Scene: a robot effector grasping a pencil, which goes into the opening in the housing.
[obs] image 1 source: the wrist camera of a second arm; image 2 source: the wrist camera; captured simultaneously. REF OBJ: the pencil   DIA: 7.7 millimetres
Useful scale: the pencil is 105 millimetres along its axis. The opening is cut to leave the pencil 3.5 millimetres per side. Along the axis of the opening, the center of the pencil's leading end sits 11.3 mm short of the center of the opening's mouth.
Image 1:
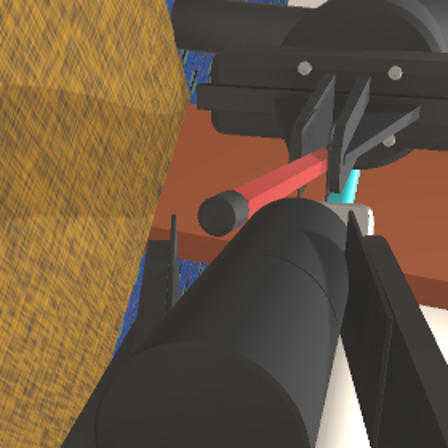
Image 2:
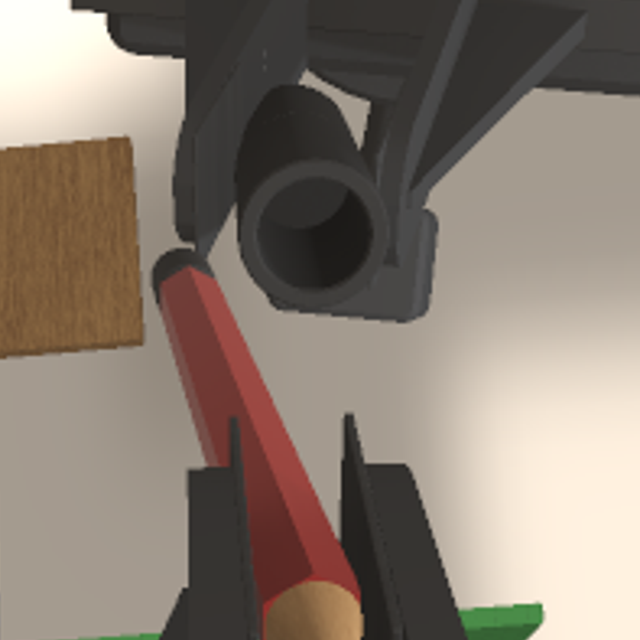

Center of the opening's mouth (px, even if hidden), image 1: (296, 254)
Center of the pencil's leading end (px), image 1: (214, 217)
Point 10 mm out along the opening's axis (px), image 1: (303, 239)
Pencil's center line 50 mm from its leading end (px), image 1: (283, 180)
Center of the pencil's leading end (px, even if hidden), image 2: (180, 276)
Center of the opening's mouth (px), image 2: (313, 235)
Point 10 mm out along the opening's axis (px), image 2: (318, 255)
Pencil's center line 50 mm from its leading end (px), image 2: (230, 406)
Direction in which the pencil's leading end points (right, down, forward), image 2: [-0.09, -0.35, 0.93]
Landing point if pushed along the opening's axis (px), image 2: (182, 253)
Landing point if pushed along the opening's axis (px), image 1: (199, 232)
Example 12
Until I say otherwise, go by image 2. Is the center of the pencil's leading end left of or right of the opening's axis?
Left
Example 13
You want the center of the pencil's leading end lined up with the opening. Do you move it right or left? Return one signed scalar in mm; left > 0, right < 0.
-17.1
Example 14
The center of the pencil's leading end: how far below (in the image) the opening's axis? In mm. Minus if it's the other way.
2.4
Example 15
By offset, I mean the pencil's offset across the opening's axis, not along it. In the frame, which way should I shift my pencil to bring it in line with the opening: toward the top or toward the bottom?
top
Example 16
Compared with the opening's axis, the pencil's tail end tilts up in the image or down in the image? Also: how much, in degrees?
Up, 1°
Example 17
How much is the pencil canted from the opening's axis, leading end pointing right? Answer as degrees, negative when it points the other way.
-7
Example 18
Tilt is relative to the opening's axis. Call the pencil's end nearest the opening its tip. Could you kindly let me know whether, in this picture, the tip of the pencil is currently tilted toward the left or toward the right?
The tip is tilted toward the left.
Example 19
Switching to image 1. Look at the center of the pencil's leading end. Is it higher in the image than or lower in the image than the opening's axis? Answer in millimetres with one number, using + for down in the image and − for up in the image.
-2.8
